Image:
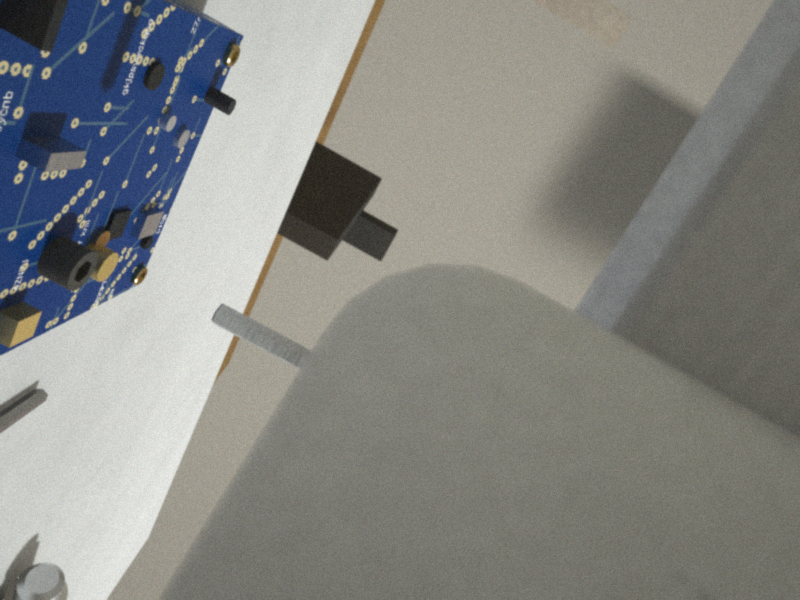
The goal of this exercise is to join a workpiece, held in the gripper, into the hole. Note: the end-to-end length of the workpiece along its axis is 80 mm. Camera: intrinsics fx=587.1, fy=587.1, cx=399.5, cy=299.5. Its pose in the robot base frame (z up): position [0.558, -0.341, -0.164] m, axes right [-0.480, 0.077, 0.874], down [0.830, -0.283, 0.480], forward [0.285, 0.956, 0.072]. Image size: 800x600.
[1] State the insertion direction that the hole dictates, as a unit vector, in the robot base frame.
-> [0.00, 0.00, -1.00]
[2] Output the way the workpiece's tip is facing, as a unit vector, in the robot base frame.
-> [0.00, 0.00, -1.00]
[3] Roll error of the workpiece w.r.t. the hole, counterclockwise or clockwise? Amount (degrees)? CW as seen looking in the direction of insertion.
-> Clockwise, 5°
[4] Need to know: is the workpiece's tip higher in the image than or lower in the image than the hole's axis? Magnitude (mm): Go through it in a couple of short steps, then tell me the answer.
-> Tip at [216, 312], hole at [83, 271]
Gap along the axis ≈ 29.2 mm
Pushed straight in, it lands at [85, 242]
Its miss has a component of 26.6 px toward the top of the picture
Scale that way ≈ 5.02 px/mm
Offset = 26.6 / 5.02 = 5.3 mm
So: Higher, 5.3 mm
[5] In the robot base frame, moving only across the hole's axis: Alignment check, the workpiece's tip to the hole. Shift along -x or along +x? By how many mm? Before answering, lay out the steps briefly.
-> Move toward the bottom of the picture ≈ 5.3 mm, along [0.89, -0.46, 0.00]
Move to the far side ≈ 6.9 mm, along [0.46, 0.89, 0.00]
x: 5.3 × 0.89 + 6.9 × 0.46 = 7.9 mm
So: +x, 7.9 mm
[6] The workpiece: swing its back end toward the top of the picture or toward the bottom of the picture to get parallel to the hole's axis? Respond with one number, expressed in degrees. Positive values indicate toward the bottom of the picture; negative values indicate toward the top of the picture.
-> 0
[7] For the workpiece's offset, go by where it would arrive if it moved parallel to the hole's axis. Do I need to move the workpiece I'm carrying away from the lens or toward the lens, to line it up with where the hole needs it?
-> I need to move it away from the lens.
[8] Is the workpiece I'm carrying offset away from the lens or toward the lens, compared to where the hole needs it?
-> It's offset toward the lens.
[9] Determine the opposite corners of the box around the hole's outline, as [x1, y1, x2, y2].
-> [74, 260, 91, 282]
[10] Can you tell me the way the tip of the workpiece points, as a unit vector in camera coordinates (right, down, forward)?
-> [-0.87, -0.48, -0.07]
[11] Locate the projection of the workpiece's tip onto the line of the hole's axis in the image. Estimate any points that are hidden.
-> [208, 338]
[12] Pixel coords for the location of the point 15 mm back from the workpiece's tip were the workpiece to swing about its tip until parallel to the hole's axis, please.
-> [282, 347]
